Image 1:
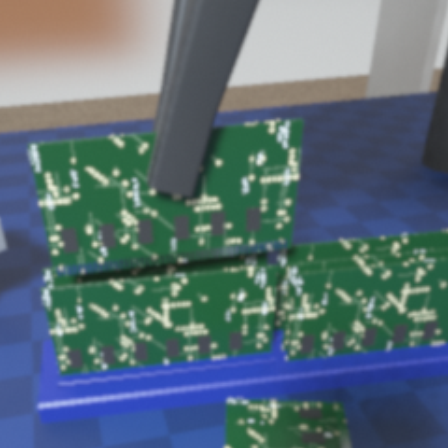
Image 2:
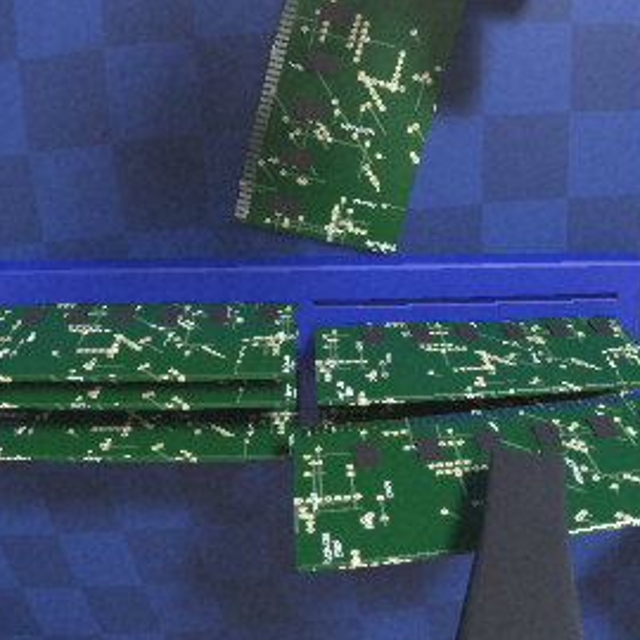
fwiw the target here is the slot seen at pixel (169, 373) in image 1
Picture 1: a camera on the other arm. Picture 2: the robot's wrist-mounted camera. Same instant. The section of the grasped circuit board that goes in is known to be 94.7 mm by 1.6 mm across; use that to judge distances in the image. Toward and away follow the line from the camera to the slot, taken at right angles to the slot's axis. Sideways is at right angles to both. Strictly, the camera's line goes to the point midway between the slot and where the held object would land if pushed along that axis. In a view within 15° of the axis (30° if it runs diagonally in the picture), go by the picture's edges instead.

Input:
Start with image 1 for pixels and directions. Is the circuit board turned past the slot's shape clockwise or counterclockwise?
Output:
counterclockwise

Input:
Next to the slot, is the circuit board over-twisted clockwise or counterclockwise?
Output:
counterclockwise

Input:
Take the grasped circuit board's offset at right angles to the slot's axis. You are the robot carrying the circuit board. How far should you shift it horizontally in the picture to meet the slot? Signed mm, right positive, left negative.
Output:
-5.3 mm

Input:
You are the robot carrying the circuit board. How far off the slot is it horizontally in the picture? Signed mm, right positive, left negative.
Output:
+5.3 mm

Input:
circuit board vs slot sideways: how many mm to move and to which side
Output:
5.3 mm, left

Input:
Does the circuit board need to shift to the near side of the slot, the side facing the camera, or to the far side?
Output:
near

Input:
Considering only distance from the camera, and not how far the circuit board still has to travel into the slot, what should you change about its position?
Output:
Move it closer to the camera
